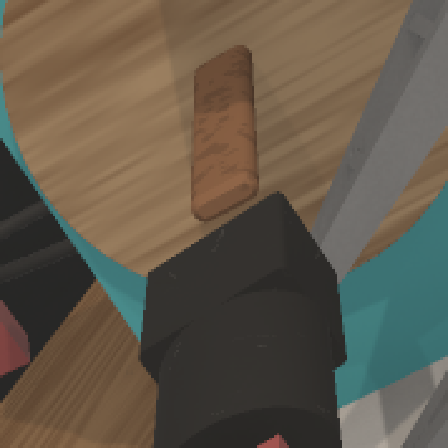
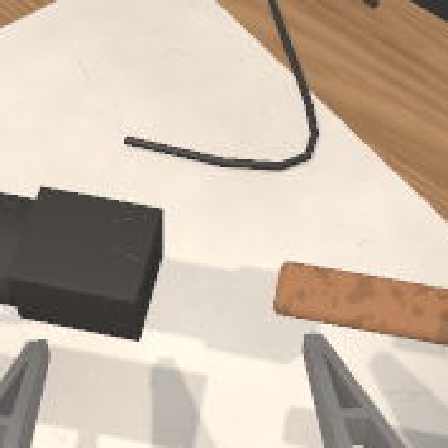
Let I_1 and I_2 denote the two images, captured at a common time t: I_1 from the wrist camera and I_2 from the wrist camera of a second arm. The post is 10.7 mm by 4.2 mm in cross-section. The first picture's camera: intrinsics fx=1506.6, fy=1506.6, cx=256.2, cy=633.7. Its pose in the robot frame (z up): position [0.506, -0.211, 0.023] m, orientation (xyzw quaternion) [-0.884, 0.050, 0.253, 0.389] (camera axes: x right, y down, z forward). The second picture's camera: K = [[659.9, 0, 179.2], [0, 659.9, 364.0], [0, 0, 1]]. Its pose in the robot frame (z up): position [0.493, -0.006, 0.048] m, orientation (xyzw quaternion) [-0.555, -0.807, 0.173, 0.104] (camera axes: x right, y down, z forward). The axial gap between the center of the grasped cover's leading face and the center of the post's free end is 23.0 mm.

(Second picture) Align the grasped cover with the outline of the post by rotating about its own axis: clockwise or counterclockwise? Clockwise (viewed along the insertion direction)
clockwise
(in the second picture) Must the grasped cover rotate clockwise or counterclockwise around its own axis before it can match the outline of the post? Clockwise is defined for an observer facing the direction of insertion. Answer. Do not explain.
clockwise
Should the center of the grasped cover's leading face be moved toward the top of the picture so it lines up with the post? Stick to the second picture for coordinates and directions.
yes
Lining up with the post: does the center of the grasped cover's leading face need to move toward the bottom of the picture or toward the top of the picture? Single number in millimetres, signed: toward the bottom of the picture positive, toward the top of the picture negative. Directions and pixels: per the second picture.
-2.2
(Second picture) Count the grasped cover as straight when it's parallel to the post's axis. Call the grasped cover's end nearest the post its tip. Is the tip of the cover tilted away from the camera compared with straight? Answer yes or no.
yes
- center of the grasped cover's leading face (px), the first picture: (242, 275)
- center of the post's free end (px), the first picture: (224, 200)
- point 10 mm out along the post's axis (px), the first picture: (225, 231)
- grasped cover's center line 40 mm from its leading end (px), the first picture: (243, 429)
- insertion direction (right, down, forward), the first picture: [-0.02, -0.64, 0.77]
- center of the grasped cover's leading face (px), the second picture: (151, 276)
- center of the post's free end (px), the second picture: (276, 286)
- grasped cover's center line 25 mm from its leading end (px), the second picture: (21, 251)
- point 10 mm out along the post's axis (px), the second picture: (222, 276)
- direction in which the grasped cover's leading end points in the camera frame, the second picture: [0.98, 0.20, -0.07]
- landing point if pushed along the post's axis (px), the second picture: (274, 298)
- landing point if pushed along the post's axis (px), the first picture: (240, 202)
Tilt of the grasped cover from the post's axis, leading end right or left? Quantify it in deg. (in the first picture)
right, 1 degree
